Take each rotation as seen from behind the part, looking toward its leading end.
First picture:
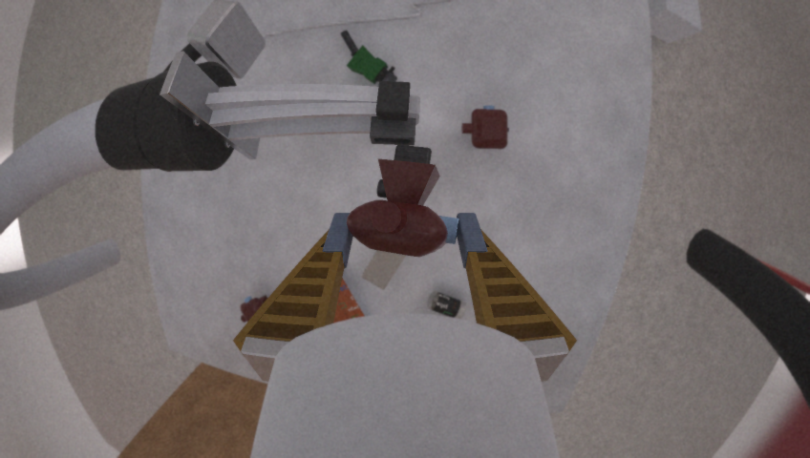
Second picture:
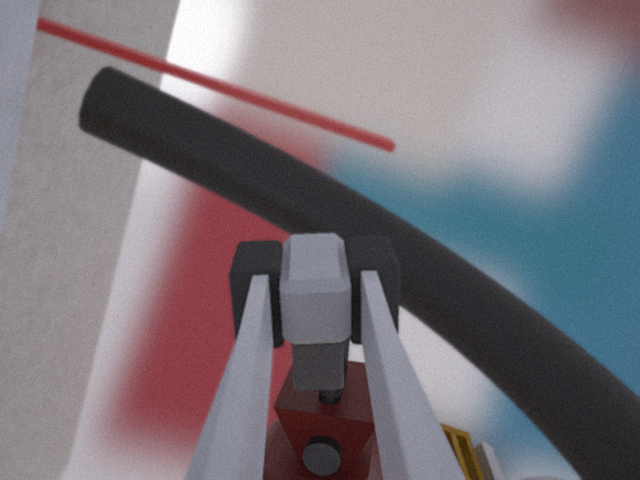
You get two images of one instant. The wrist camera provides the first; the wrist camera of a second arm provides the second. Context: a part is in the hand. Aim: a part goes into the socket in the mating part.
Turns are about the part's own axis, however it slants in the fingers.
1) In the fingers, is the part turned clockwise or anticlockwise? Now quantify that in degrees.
anticlockwise, 12°

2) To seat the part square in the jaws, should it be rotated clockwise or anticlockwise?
clockwise
